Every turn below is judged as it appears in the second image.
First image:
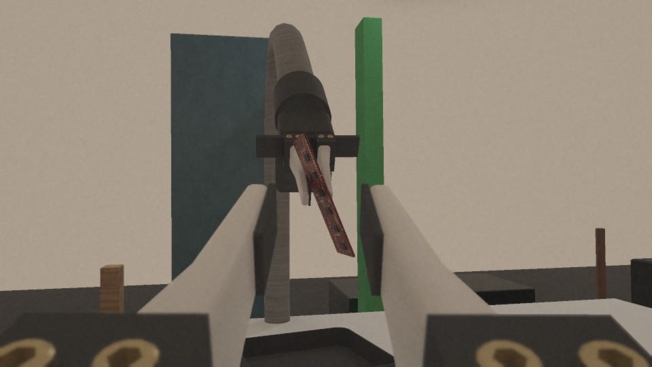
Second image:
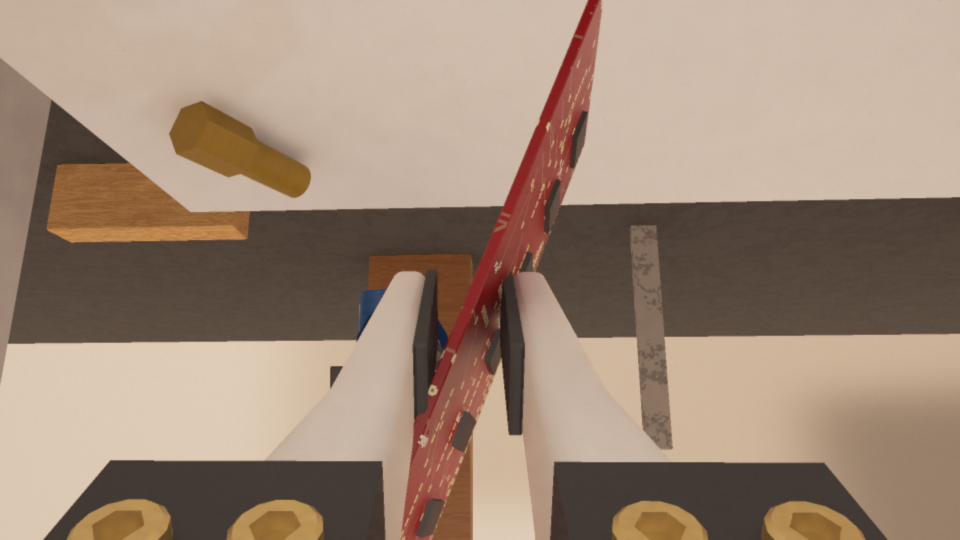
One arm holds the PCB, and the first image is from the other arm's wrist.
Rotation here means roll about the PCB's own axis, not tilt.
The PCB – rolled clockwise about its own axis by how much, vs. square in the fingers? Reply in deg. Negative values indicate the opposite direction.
+21
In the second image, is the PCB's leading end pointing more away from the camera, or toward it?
Away
